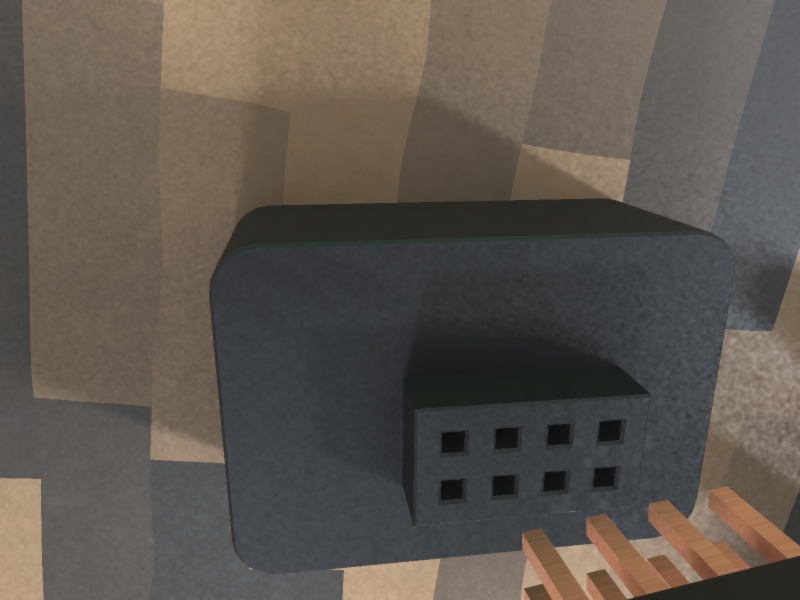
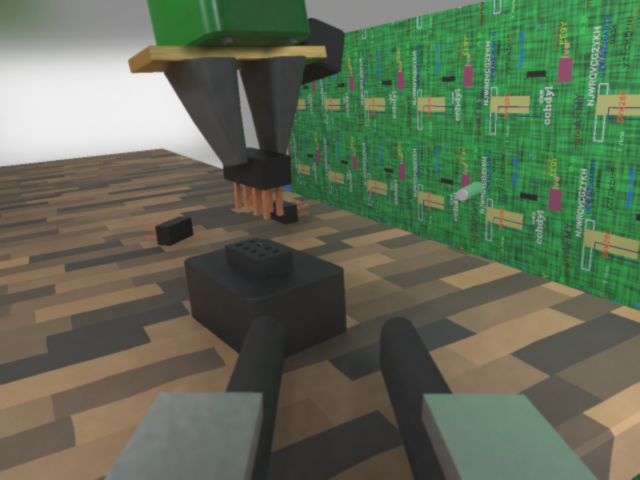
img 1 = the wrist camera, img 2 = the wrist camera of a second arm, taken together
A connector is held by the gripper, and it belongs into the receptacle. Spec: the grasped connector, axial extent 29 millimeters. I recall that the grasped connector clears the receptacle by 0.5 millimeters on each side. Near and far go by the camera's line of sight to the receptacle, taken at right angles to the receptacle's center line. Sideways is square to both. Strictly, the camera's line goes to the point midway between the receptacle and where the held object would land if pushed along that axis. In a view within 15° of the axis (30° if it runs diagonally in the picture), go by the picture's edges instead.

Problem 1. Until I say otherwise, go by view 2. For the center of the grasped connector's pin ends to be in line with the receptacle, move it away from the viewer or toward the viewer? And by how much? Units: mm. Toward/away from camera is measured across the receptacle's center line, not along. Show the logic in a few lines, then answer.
View 2: leading end at (258, 211), receptacle at (257, 247)
View 1: leading end at (626, 544), receptacle at (532, 461)
Let g be the gap along the axis, d the offset away from view 2's camera, and s the offset to the right in view 2
s ≈ 2.7 mm
In view 2 it looks 18.0 mm out along the axis: 0.95 g + 0.3 d = 18.0
In view 1 it looks 13.8 mm out along the axis: 0.6 g - 0.69 d - 0.4 s = 13.8
Solving: g = 20.2 mm, d = -4.0 mm
Answer: Away, 4.0 mm

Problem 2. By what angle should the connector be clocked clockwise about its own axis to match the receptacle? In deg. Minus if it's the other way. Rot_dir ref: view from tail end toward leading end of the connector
5

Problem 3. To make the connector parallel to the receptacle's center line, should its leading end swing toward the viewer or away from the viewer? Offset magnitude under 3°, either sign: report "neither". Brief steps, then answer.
If it were straight, the connector would be seen about 77° from end-on
It's seen about 73° from end-on
Its tail end leans 77 - 73 = 4° toward the viewer, so its leading end points away from the viewer
Answer: Toward

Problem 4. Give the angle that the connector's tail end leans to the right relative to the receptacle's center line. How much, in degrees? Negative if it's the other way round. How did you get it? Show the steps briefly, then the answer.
Leading end at (258, 211)
20 mm back along its center line: (256, 172)
If it were straight, that would be at (254, 171)
The difference has a component of 1.5 px to the right
At about 2.06 px/mm, that's 1.5 / 2.06 = 0.7 mm
Its tail end leans asin(0.7 / 20) = 2° that way, so its leading end points to the left
Answer: 2

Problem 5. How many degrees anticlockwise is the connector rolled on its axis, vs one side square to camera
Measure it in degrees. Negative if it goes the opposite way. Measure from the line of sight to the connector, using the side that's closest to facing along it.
35

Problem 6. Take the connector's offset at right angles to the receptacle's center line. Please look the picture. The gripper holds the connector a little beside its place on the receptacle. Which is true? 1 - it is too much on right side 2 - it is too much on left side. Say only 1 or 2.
1

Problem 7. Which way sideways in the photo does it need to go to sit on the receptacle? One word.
left

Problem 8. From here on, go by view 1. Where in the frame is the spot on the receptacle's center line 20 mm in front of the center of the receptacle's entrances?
(587, 550)

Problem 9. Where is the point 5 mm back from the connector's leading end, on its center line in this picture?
(649, 573)

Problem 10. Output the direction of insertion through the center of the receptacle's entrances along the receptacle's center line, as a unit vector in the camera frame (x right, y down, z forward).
[-0.14, -0.31, 0.94]

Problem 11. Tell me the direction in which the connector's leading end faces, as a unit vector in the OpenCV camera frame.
[-0.21, -0.30, 0.93]

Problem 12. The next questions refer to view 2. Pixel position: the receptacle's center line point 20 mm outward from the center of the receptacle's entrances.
(253, 210)

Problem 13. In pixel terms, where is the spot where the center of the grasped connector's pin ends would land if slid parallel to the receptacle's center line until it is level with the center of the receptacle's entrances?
(262, 249)

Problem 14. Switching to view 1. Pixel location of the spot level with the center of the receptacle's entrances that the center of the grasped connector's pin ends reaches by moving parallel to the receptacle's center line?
(563, 457)
